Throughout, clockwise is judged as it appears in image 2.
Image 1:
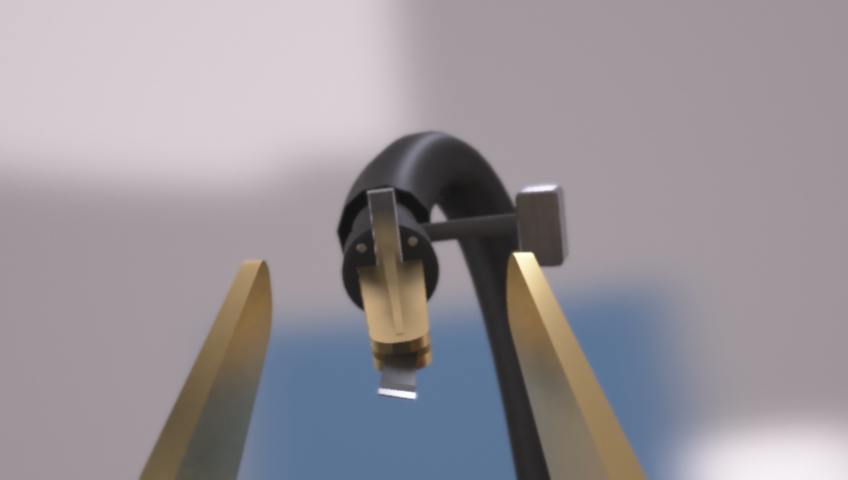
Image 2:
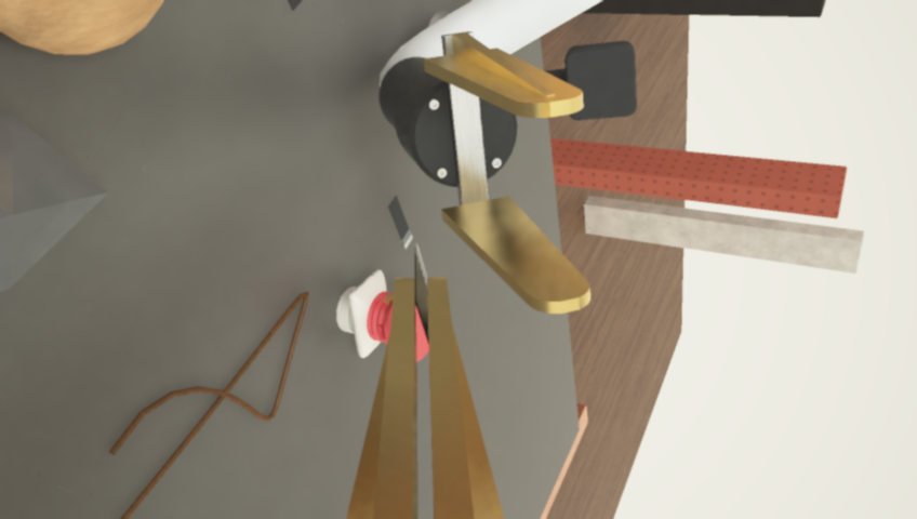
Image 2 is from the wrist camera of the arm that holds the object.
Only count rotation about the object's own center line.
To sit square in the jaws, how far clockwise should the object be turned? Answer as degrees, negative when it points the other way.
14
